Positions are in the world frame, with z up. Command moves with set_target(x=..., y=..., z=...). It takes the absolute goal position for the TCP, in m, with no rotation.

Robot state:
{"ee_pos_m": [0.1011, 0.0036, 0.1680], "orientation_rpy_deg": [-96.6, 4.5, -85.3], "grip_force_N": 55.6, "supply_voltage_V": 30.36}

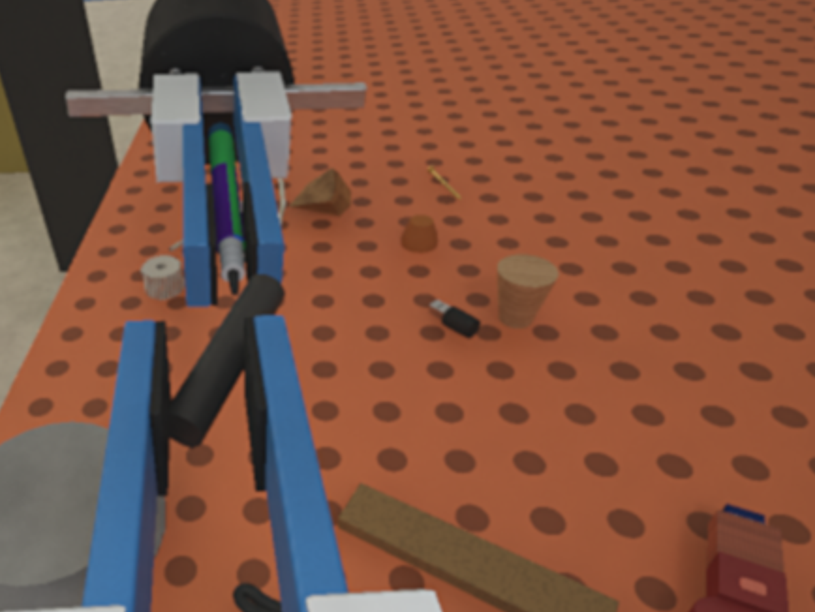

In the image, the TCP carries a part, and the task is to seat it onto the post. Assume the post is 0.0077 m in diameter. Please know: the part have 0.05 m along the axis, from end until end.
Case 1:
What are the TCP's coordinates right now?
[0.1011, 0.0036, 0.1680]
